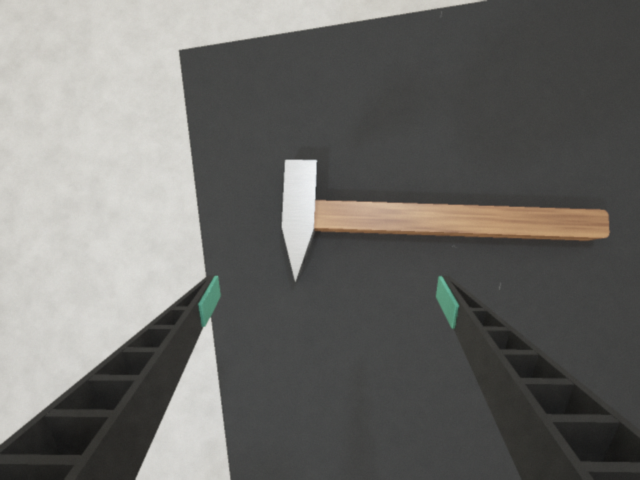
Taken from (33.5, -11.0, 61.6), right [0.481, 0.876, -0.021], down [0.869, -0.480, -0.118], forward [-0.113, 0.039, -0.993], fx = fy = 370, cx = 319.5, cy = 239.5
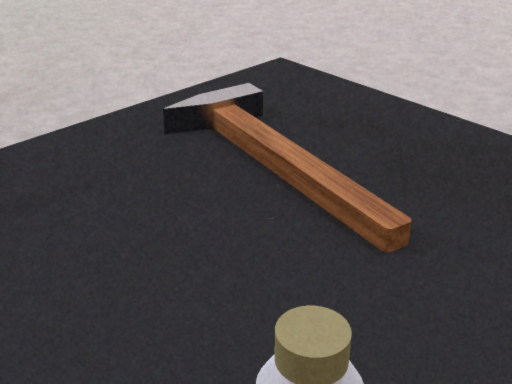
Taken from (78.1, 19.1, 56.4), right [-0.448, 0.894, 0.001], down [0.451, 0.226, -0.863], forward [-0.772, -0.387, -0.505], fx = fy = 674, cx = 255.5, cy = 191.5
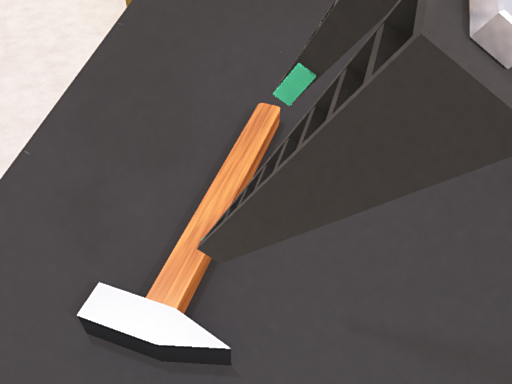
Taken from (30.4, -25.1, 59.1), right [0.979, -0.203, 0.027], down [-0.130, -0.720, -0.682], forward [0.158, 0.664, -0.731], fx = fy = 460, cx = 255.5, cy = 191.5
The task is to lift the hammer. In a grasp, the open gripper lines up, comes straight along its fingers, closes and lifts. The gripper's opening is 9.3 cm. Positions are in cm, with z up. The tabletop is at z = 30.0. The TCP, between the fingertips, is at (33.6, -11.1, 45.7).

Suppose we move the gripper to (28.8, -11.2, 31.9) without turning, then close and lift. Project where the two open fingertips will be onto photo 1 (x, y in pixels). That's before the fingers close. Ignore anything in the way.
(241, 234) and (355, 234)

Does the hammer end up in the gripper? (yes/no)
yes

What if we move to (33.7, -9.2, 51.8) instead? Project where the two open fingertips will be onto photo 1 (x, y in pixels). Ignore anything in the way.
(218, 259) and (570, 259)
